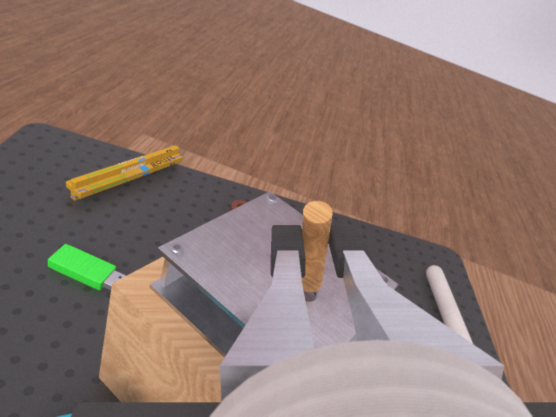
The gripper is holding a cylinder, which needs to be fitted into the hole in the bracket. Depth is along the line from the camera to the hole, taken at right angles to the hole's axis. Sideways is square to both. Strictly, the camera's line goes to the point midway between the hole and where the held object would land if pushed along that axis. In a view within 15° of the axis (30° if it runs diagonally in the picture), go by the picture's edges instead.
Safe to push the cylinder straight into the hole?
Not yet. Tilt the cylinder's back end 11 deg right and 19 deg away from the camera, pivoting on its tip. Shift the cylinder 3.1 mm toward the camera. Then slide it straight in.
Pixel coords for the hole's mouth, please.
(305, 290)
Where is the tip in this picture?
(310, 281)
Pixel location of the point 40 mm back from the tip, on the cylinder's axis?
(316, 224)
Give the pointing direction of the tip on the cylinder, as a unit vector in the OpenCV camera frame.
[0.00, 0.64, 0.77]
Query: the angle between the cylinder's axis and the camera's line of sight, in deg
31 deg
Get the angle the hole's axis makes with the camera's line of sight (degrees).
47 deg
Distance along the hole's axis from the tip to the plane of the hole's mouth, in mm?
3.1 mm
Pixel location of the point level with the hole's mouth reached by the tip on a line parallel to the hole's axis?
(308, 286)
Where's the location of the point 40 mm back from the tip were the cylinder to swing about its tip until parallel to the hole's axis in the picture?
(346, 210)
